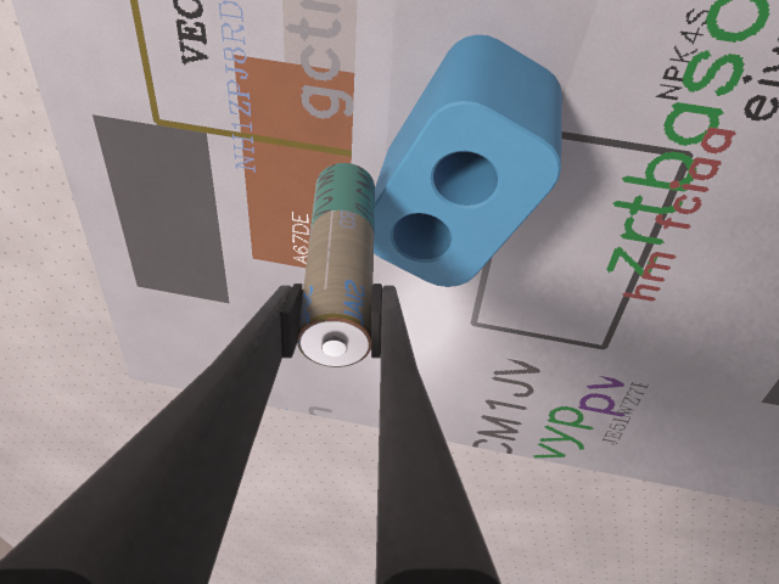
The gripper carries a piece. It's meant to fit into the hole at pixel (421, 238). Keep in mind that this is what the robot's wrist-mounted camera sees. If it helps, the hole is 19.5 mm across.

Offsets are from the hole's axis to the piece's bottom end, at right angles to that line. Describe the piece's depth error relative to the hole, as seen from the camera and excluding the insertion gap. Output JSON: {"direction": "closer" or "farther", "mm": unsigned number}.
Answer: {"direction": "closer", "mm": 13.3}
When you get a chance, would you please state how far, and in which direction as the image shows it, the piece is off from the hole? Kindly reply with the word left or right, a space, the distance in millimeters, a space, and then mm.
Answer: left 28.1 mm
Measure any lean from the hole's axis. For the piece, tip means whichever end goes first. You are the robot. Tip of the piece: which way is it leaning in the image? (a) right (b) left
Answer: b
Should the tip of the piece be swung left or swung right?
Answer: It should be swung right.
